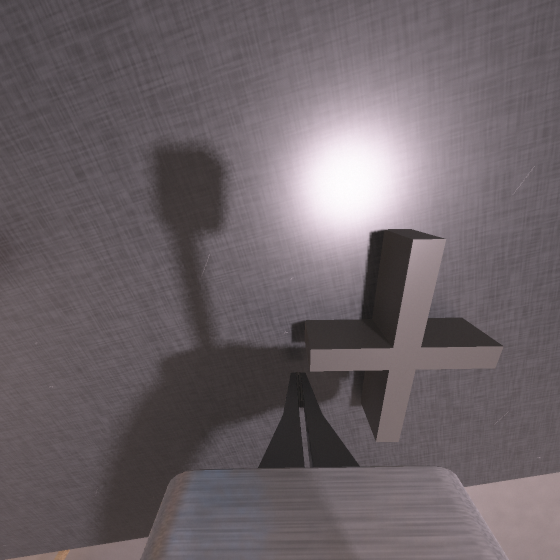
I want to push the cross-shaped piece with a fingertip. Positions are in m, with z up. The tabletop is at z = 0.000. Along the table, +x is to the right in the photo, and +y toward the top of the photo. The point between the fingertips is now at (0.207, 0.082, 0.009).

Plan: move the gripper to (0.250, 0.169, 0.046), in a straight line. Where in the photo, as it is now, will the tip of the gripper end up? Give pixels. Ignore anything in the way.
(414, 276)

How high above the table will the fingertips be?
0.046 m

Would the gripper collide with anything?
Yes.

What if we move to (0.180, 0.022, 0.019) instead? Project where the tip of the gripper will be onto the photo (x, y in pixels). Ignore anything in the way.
(260, 448)
